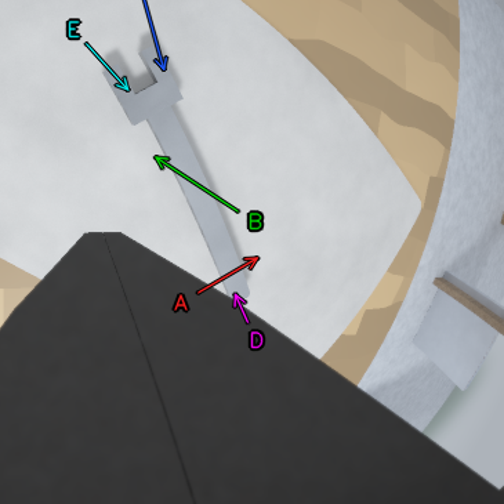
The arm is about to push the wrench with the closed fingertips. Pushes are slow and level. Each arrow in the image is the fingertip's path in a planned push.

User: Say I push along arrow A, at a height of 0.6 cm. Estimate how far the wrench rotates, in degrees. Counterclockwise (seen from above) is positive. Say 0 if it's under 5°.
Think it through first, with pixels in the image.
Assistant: The push goes from [198, 292] to [257, 258].
In the image, it goes mostly right.
The center of mass is at [191, 181].
The push's line passes below the center of mass.
Pushing right, below the center of mass, turns it counterclockwise.
Answer: 18
